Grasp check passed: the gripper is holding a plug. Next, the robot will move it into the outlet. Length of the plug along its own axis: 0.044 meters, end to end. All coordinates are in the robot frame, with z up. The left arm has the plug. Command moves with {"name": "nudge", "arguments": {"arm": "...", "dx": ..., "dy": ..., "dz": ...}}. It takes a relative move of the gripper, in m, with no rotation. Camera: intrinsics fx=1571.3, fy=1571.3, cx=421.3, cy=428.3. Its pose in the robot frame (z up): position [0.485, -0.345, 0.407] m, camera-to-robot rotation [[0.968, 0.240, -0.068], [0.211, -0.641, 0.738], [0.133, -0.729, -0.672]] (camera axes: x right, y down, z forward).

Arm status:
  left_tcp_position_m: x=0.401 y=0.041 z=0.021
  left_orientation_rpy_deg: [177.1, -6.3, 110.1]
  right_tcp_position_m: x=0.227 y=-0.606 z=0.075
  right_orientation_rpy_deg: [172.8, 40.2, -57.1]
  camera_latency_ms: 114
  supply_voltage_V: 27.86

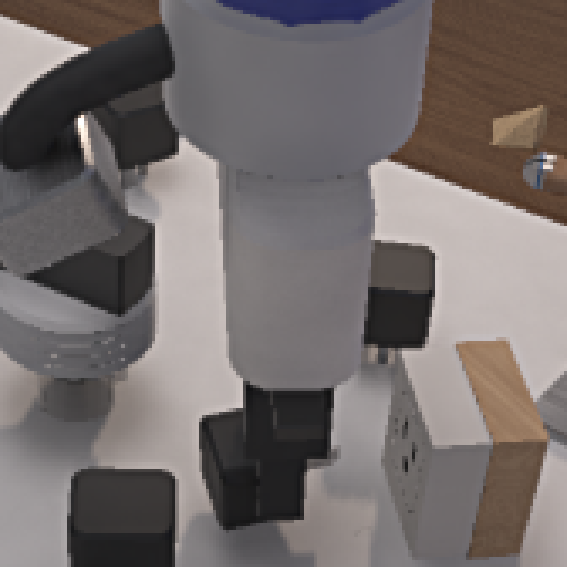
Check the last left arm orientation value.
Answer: [177.1, -6.3, 110.1]
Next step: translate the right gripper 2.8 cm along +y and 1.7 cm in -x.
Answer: {"name": "nudge", "arguments": {"arm": "right", "dx": -0.017, "dy": 0.028, "dz": 0.000}}
